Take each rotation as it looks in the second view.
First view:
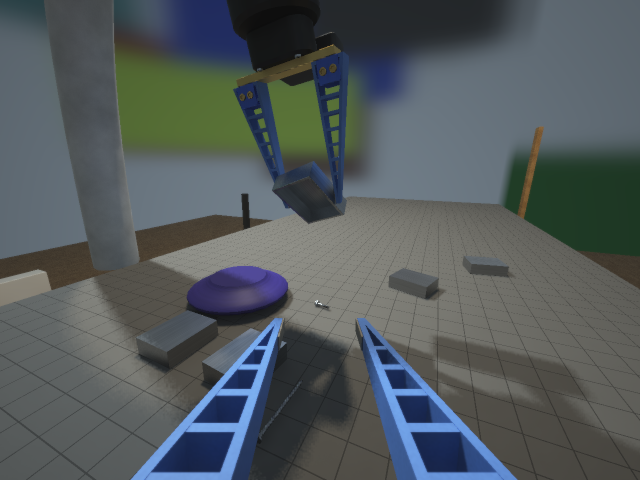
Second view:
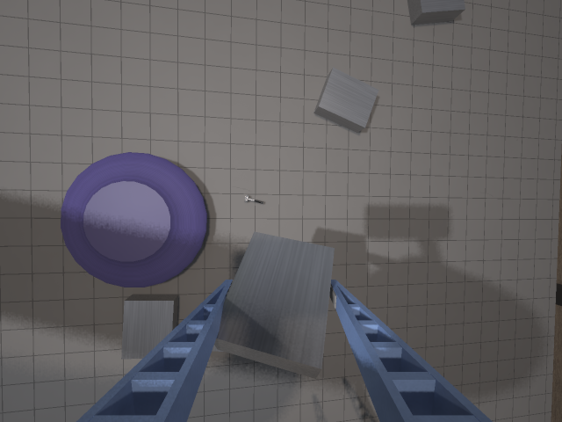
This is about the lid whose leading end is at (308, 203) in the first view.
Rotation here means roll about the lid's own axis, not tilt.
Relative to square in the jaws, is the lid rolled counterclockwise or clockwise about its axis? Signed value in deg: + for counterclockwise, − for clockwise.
-14.2
